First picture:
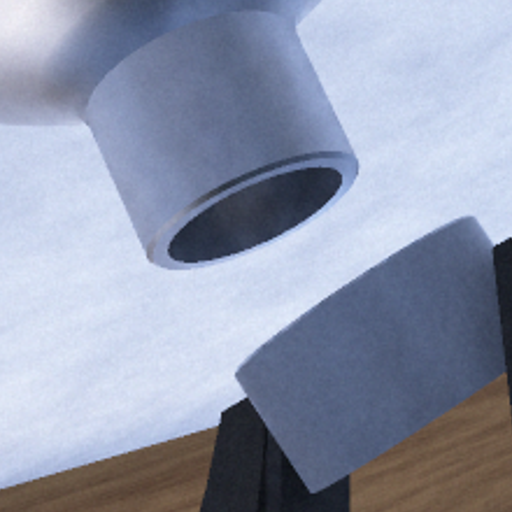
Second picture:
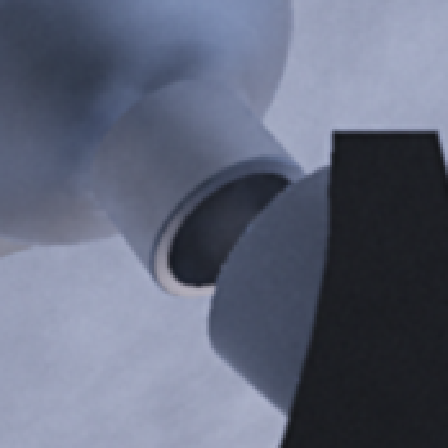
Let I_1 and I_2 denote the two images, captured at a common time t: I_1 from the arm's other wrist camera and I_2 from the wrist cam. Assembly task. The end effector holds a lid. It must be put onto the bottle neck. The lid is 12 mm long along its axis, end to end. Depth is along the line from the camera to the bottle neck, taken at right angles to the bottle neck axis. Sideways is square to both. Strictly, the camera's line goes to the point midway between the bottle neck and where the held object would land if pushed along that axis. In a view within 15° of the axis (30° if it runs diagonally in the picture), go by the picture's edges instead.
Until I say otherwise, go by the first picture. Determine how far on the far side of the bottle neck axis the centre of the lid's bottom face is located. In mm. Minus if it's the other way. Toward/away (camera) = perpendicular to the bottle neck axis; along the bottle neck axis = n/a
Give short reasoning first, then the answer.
The first picture: leading end at [352, 295], bottle neck at [256, 217]
The second picture: leading end at [296, 264], bottle neck at [234, 232]
Let g be the gap along the axis, d the offset away from the first picture's camera, and s the offset to the right in the first picture
s ≈ 4.9 mm
In the first picture it looks 9.7 mm out along the axis: 0.95 g + 0.3 d - 0.01 s = 9.7
In the second picture it looks 3.0 mm across the axis (right is positive): 0.56 d + 0.83 s = 3.0
Solving: g = 10.9 mm, d = -1.9 mm
=> -1.9

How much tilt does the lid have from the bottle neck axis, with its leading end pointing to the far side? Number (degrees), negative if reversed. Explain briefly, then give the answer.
If it were straight, the lid would be seen about 78° from end-on
It's seen about 85° from end-on
Its back end leans 85 - 78 = 7° to the far side, so its leading end points to the near side
=> -7

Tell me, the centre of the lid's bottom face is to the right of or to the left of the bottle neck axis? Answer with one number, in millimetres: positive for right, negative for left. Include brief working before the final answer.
Leading end at [352, 295], bottle neck at [256, 217]
Gap along the axis ≈ 10.8 mm
Pushed straight on, it lands at [302, 188]
Its miss has a component of 54.0 px right
Scale that way ≈ 11.11 px/mm
Offset = 54.0 / 11.11 = 4.9 mm
=> 4.9
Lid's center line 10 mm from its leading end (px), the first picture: [416, 390]
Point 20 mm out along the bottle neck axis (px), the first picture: [347, 415]
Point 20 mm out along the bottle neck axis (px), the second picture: [335, 358]
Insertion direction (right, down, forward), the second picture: [-0.55, -0.69, 0.47]
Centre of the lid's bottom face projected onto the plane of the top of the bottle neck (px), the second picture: [241, 198]

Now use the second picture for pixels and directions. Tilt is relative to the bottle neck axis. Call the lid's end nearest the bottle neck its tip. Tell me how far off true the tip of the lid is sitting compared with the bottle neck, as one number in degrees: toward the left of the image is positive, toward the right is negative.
11°

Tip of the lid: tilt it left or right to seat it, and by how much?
Right by 11°
